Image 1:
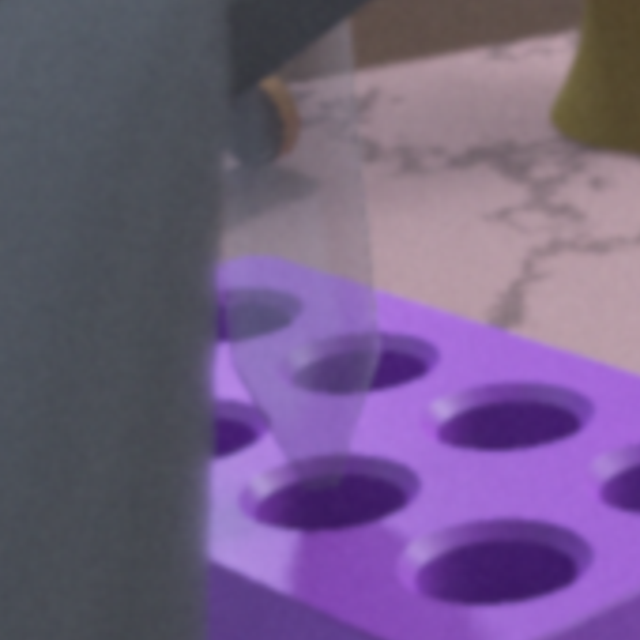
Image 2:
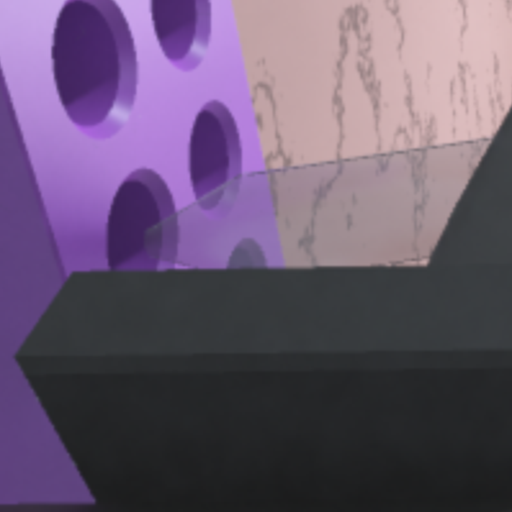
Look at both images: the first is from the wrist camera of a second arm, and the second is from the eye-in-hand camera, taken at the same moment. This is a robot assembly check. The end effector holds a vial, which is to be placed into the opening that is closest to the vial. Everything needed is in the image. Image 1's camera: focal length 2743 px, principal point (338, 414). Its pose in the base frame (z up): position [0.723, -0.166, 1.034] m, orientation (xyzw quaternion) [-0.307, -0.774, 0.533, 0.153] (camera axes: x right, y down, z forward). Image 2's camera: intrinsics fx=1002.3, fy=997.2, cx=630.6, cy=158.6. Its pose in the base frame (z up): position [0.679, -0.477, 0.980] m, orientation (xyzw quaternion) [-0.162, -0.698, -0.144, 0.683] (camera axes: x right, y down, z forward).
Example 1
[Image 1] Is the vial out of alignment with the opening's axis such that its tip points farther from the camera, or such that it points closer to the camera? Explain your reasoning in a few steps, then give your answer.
If it were straight, the vial would be seen about 66° from end-on
It's seen about 73° from end-on
Its tail end leans 73 - 66 = 7° farther from the camera, so its tip points closer to the camera
Final answer: closer
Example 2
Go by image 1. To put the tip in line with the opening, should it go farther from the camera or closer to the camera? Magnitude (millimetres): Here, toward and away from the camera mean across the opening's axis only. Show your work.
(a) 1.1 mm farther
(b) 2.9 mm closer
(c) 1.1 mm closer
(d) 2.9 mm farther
Image 1: tip at (319, 484), opening at (329, 491)
Image 2: tip at (150, 243), opening at (144, 237)
Let g be the gap along the axis, d the offset away from image 1's camera, and s the offset to the right in image 1
s ≈ -1.1 mm
In image 1 it looks 1.0 mm out along the axis: 0.91 g + 0.41 d = 1.0
In image 2 it looks 0.9 mm across the axis (down is positive): -0.99 d + 0.14 s = 0.9
Solving: g = 1.6 mm, d = -1.1 mm
Final answer: a
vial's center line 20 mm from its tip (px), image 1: (302, 319)
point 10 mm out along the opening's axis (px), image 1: (321, 414)
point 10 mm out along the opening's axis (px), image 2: (208, 236)
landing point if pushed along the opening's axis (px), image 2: (140, 243)
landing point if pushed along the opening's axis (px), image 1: (321, 496)
